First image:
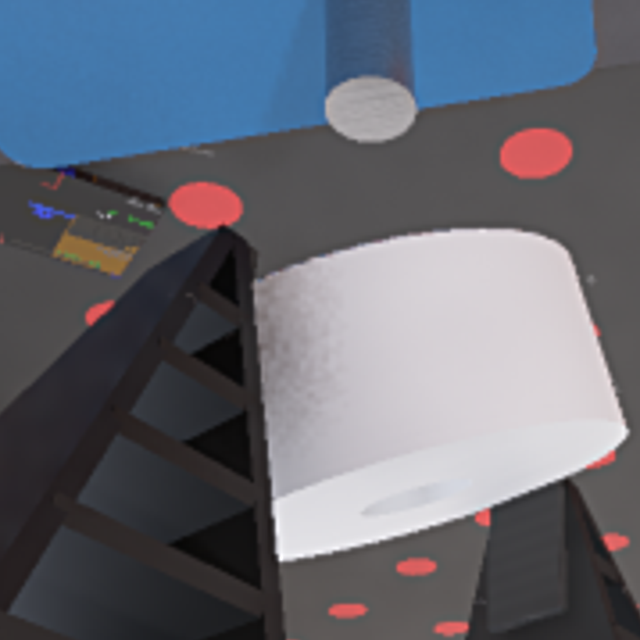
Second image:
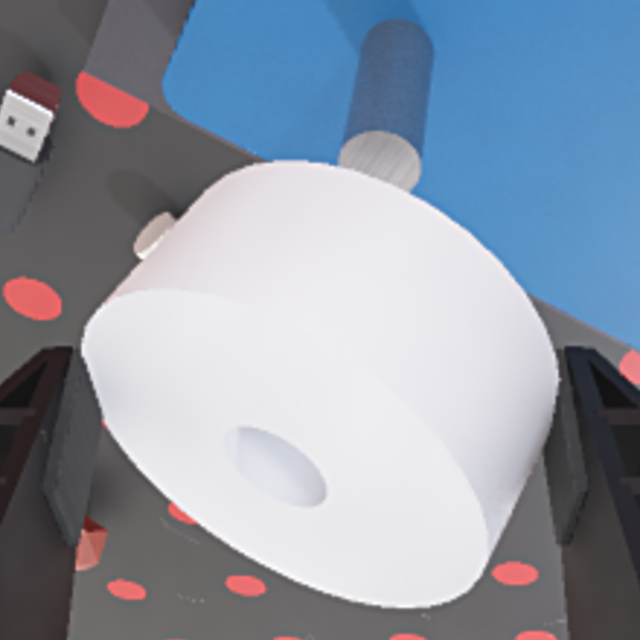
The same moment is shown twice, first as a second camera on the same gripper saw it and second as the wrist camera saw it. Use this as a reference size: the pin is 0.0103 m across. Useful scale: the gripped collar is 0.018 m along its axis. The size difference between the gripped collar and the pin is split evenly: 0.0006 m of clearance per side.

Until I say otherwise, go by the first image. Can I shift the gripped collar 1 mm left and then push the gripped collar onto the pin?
Not yet. That move goes the wrong way. Tilt the gripped collar's back end 14.0° left and 15.0° towards the camera, pivoting on its leading end. Move the gripped collar 1 mm right. Then push it straight on.
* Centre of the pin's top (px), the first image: (370, 110)
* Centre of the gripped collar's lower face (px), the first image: (366, 325)
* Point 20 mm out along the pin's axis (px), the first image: (375, 253)
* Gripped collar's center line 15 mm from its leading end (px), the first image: (406, 464)
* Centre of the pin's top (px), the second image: (379, 166)
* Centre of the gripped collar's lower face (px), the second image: (361, 338)
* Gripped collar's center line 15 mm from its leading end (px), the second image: (292, 441)
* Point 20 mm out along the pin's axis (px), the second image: (361, 279)
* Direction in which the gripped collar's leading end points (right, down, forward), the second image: [0.46, -0.72, 0.52]
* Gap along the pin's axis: 29 mm
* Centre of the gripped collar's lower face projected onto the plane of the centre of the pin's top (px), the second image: (388, 163)
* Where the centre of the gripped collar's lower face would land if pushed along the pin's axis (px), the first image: (360, 107)

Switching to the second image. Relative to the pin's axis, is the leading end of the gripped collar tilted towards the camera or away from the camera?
Towards
